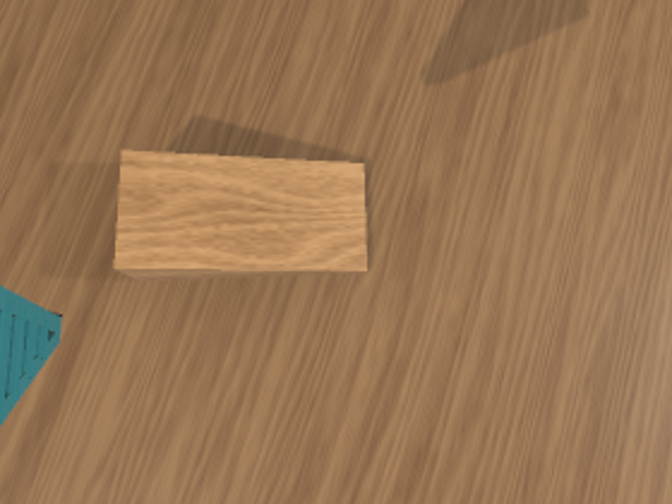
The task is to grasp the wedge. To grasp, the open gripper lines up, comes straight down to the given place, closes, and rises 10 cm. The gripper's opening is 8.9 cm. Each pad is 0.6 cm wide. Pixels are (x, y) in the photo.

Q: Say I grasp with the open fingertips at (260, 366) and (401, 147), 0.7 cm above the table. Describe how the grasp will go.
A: It slips out as the fingers close.
